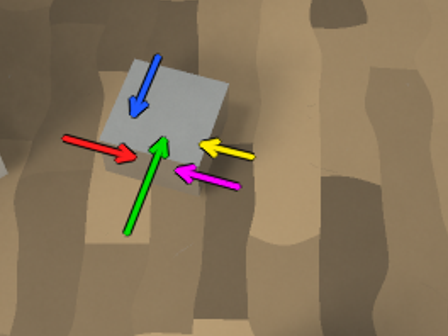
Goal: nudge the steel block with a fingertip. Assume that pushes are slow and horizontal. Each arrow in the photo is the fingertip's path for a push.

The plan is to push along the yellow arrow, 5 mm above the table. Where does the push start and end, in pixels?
From [252, 157] to [203, 144]

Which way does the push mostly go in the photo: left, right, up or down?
left

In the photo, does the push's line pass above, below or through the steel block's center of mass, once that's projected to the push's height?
Through it

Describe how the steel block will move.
It slides along with almost no turn.
